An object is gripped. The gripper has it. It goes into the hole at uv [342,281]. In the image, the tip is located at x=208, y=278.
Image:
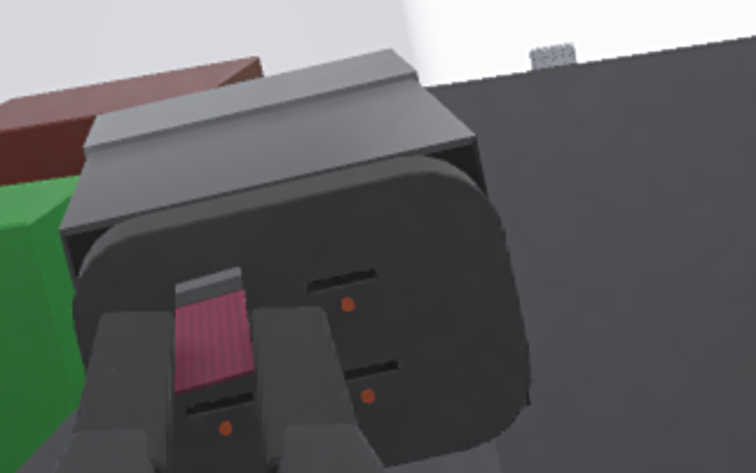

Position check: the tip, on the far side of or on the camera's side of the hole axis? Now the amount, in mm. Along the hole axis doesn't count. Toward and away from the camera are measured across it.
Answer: Camera's side, 5.9 mm
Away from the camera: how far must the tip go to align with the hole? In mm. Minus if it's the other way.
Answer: 5.9
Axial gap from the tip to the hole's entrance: 4.9 mm
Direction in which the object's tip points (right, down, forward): [-0.02, -0.15, 0.99]
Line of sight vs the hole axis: 19 degrees
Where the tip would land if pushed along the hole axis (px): x=208, y=268
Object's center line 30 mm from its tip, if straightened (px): x=210, y=351
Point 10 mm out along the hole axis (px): x=349, y=302
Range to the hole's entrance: 19.9 cm
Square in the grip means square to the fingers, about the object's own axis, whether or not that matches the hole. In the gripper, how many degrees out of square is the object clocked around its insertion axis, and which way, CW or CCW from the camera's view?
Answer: 15° CCW
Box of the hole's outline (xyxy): [307, 269, 376, 292]
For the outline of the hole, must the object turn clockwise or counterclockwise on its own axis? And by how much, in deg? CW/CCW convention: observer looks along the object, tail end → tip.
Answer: Clockwise, 3 degrees
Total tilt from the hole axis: 1 degree
